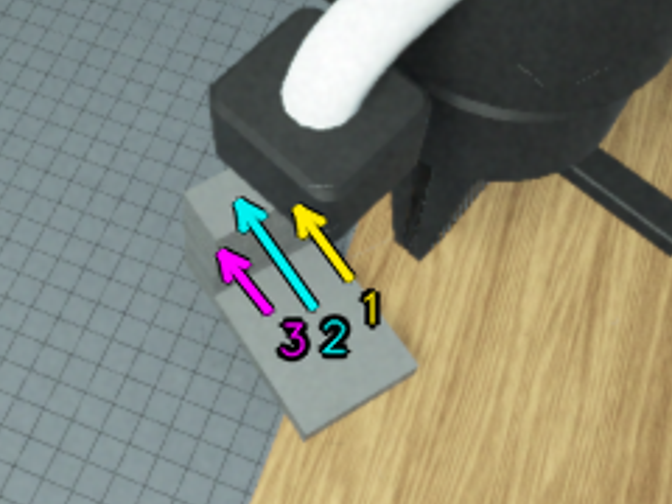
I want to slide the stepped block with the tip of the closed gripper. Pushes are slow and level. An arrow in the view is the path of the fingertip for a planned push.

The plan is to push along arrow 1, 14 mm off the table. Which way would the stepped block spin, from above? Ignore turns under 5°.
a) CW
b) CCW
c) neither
b

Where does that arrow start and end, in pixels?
From (348, 277) to (298, 210)
